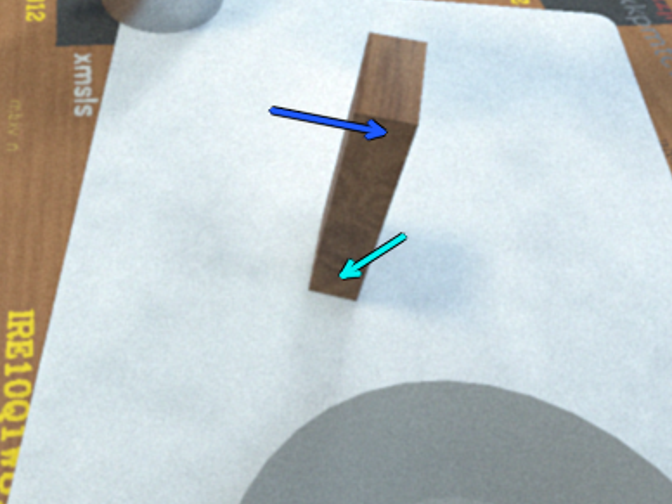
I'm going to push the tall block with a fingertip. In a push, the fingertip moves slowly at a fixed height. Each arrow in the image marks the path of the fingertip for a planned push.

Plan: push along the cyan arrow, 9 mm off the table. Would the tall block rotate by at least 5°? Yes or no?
Yes
